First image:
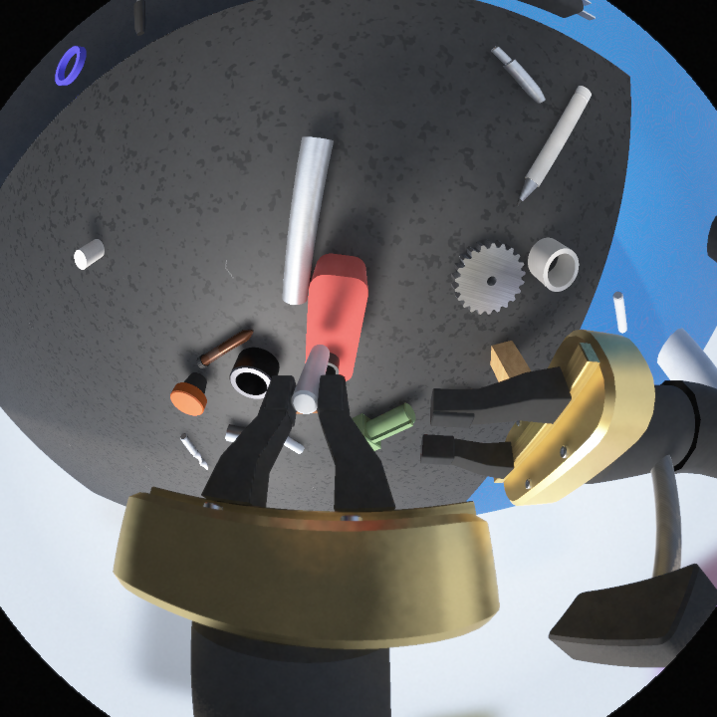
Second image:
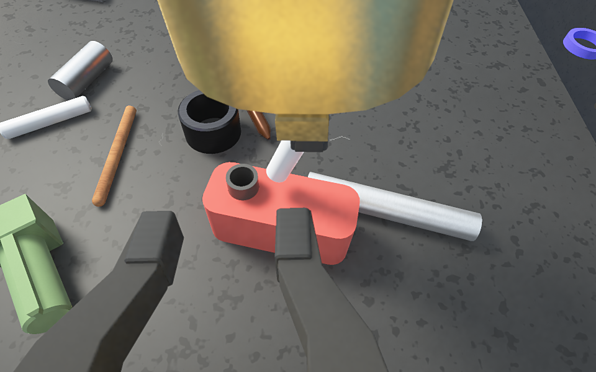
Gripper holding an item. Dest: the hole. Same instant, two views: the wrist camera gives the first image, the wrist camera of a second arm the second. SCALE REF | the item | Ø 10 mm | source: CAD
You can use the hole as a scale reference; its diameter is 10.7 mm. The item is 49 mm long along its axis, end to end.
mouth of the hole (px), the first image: (326, 372)
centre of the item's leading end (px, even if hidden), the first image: (320, 352)
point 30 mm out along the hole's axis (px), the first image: (321, 415)
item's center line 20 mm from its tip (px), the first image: (315, 369)
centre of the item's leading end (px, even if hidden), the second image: (276, 174)
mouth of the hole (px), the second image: (241, 176)
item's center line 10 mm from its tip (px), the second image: (283, 161)
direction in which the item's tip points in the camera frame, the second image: [-0.36, 0.50, 0.79]
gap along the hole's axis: 1 mm
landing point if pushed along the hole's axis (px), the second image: (276, 175)
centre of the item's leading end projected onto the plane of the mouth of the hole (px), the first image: (320, 350)
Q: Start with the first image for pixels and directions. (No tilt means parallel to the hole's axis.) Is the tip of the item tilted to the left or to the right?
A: The tip is tilted to the right.
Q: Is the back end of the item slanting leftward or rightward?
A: It slants leftward.
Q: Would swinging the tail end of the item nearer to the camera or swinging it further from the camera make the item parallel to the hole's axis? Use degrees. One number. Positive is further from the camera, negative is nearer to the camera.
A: 18
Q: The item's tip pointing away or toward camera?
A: away
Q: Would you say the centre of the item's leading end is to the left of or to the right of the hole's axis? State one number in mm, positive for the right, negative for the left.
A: -4
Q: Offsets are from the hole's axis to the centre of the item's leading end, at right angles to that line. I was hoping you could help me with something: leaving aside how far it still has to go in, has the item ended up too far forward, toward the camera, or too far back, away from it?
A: forward
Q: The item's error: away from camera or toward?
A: Toward the camera.
